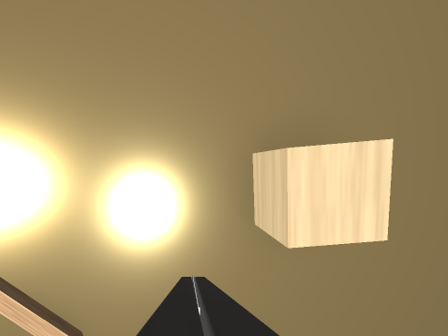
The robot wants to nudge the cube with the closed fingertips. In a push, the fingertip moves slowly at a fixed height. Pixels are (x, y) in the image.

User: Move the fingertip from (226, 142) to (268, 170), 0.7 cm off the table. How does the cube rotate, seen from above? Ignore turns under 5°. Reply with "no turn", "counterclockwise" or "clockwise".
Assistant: clockwise
